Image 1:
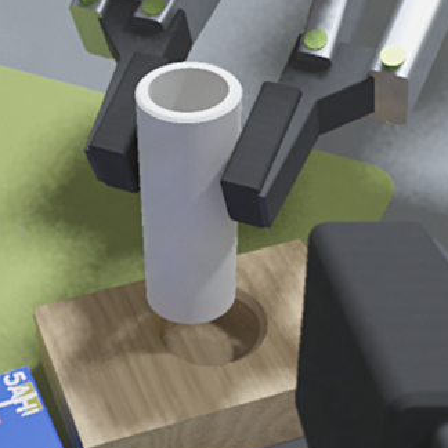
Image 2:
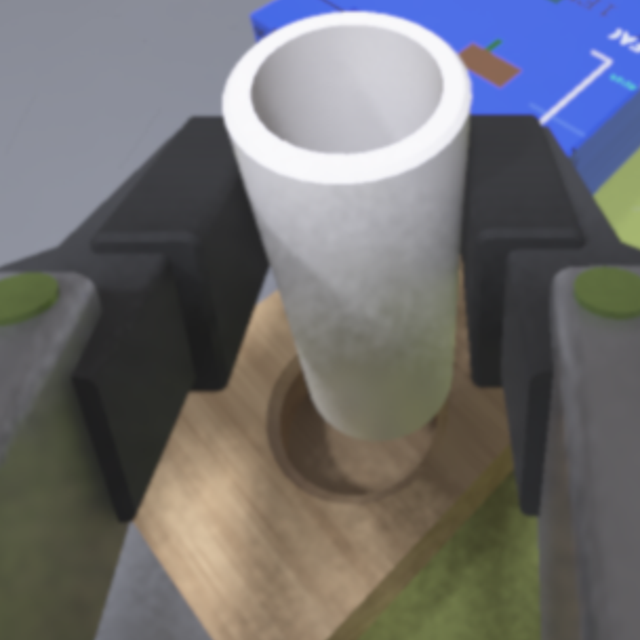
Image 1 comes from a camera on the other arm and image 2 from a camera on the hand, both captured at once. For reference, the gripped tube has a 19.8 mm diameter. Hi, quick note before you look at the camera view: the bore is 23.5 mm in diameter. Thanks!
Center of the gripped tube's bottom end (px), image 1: [190, 292]
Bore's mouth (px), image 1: [209, 322]
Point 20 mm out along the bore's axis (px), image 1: [209, 258]
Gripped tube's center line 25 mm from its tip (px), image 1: [189, 204]
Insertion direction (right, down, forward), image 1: [0.05, 0.68, 0.73]
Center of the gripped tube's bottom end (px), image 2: [380, 369]
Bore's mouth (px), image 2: [358, 409]
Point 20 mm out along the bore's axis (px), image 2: [344, 345]
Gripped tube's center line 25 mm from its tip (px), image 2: [369, 270]
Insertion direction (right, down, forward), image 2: [-0.01, 0.63, 0.77]
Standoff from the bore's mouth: 9.7 mm
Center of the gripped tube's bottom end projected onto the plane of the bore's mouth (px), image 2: [384, 398]
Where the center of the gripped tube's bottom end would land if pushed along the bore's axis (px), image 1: [191, 322]

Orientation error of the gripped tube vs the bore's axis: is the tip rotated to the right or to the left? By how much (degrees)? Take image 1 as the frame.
0 deg

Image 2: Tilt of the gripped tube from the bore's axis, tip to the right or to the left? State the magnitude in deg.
0 deg
